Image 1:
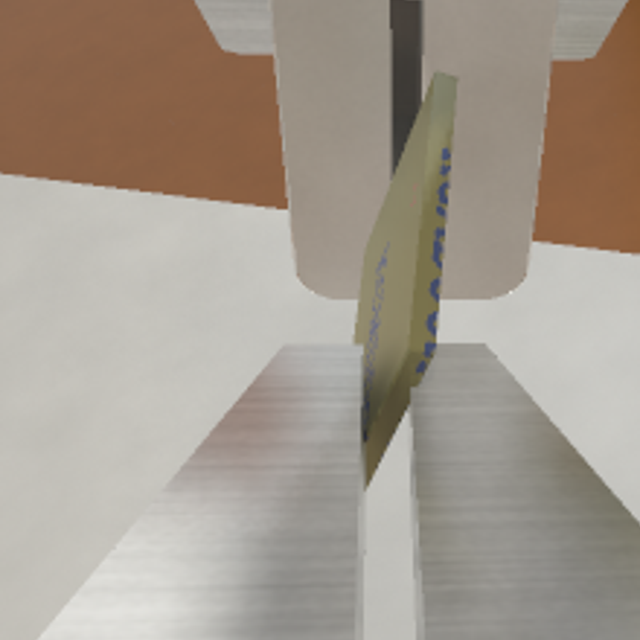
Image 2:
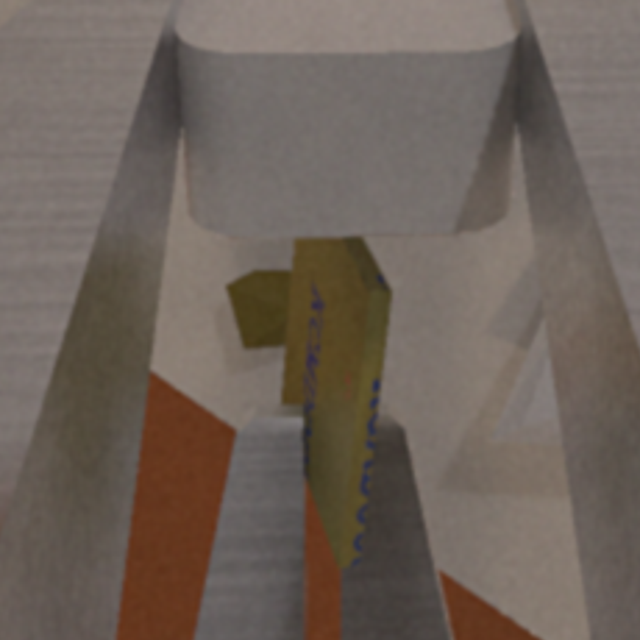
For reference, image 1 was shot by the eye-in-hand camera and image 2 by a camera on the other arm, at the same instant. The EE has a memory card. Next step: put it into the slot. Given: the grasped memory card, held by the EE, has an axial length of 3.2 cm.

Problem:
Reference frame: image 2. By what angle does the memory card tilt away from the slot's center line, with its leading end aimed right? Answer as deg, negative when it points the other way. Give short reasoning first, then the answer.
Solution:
Leading end at (343, 218)
30 mm back along its center line: (318, 467)
If it were straight, that would be at (346, 468)
The difference has a component of 28.0 px left
At about 9.7 px/mm, that's 28.0 / 9.7 = 2.9 mm
Its tail end leans asin(2.9 / 30) = 6° that way, so its leading end points right
So: +6
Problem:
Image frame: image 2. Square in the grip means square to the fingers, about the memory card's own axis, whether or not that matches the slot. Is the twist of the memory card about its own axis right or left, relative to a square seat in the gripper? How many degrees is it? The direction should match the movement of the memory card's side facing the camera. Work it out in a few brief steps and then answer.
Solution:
Across its leading end, its midline runs from (332, 219) to (354, 217)
Square in the fingers, that would run from (332, 218) to (354, 219)
So it's rolled about 16° right
So: Right, 16 deg
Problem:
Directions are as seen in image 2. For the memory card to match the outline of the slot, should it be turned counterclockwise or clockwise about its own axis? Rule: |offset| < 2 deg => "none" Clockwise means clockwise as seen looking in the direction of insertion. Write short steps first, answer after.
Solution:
Across its leading end, its midline runs from (332, 219) to (354, 217)
Matched to the slot, that would run from (332, 218) to (354, 219)
So it's rolled about 16° clockwise
So: Counterclockwise
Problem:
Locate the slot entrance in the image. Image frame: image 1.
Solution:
(406, 105)
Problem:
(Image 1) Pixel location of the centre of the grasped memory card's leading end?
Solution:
(408, 167)
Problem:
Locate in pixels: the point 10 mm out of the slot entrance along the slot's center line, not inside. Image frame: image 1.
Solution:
(408, 175)
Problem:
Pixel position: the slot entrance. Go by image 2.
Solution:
(342, 129)
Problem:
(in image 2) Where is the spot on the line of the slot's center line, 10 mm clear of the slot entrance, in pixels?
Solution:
(343, 223)
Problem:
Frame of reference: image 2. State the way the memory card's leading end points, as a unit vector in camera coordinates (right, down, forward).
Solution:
[0.13, -0.91, -0.40]
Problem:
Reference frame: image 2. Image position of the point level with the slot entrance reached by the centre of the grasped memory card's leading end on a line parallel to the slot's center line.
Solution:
(342, 131)
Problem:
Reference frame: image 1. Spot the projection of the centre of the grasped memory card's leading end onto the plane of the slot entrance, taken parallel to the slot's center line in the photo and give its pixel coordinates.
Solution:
(406, 102)
